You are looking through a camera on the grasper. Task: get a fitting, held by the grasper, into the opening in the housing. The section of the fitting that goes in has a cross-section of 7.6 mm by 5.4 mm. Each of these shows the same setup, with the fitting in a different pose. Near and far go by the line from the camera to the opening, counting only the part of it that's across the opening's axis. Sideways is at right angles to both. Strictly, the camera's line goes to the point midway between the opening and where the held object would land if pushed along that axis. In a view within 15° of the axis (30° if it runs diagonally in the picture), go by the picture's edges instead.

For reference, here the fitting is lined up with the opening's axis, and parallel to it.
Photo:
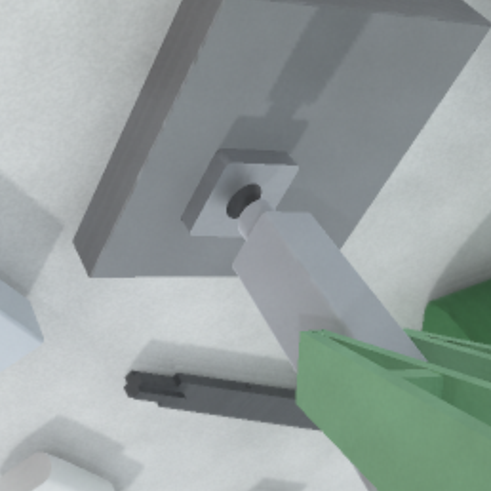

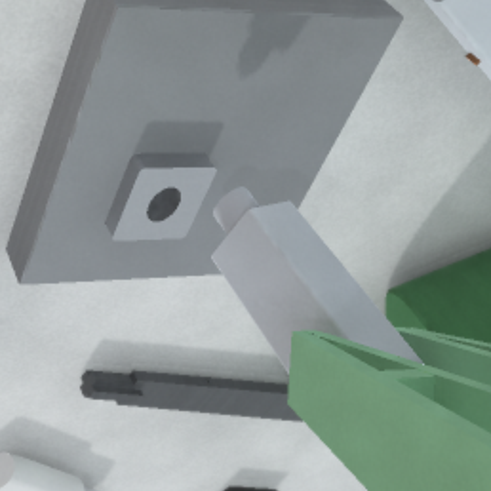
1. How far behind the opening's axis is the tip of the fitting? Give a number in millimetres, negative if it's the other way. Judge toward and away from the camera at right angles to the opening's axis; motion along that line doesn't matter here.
-2
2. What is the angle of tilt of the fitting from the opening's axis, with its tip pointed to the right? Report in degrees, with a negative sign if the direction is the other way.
-2.9
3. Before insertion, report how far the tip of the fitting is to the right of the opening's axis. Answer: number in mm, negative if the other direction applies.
9
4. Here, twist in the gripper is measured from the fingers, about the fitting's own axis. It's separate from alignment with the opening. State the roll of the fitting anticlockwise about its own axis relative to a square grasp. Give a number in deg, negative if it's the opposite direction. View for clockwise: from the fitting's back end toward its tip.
-0.9
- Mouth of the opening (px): (163, 204)
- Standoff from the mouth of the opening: 7 mm

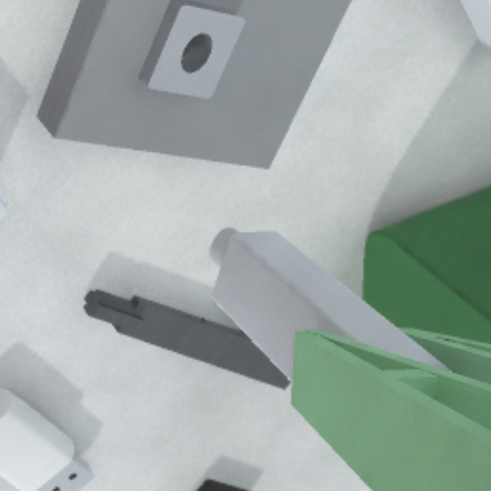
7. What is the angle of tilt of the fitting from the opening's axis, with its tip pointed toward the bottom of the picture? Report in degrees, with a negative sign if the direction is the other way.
3.8
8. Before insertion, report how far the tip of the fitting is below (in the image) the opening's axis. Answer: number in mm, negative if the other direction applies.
21
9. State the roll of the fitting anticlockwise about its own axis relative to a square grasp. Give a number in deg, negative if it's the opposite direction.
0.2
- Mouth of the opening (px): (196, 53)
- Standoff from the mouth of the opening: 24 mm

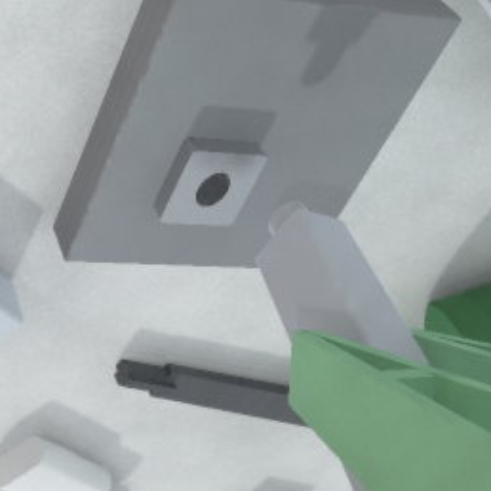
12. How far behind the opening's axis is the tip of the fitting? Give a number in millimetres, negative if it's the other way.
5
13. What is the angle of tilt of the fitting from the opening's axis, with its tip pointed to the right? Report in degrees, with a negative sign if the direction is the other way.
4.7
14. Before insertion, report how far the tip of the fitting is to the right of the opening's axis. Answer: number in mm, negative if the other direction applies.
8
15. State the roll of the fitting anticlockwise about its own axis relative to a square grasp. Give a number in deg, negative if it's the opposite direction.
-7.0
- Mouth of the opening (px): (212, 190)
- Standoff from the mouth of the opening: 8 mm

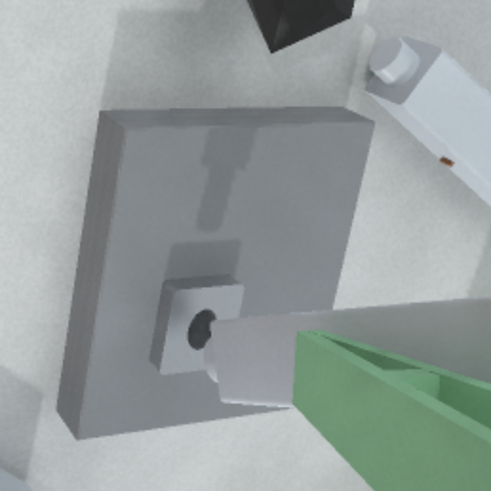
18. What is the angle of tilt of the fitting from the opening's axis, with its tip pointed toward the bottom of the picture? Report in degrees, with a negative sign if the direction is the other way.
27.0
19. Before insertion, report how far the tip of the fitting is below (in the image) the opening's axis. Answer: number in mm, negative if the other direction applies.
2
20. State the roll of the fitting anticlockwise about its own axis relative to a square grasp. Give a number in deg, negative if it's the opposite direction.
1.3
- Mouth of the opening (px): (202, 329)
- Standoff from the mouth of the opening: 6 mm
